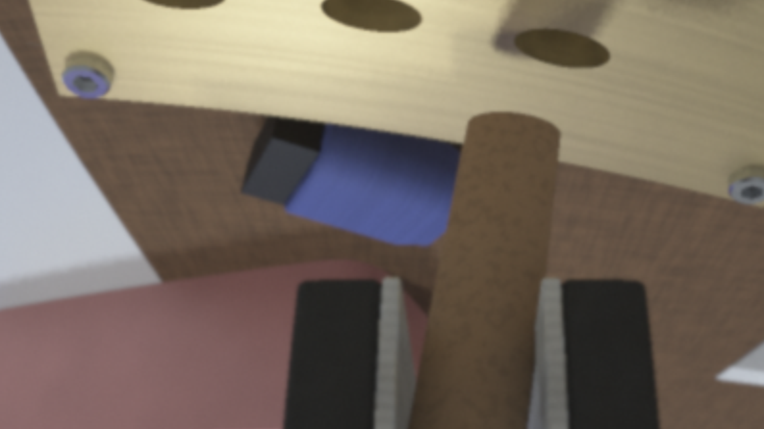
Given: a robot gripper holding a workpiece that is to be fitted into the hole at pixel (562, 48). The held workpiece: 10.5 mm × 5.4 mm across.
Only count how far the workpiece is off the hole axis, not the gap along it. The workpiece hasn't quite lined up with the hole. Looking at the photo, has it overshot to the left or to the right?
It has overshot to the left.
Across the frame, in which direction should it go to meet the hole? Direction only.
right
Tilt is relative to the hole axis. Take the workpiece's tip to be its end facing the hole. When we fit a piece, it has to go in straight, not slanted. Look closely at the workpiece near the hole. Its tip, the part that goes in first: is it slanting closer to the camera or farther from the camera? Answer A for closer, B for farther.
B
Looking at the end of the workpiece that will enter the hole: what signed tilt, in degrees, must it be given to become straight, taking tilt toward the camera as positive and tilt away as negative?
8°
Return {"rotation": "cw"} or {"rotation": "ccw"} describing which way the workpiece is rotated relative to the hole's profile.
{"rotation": "ccw"}
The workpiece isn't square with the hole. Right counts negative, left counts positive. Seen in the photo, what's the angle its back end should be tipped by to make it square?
-4°
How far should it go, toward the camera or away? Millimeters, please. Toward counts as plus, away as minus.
+4.3 mm
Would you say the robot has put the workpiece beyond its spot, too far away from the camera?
Yes
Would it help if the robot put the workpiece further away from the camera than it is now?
No
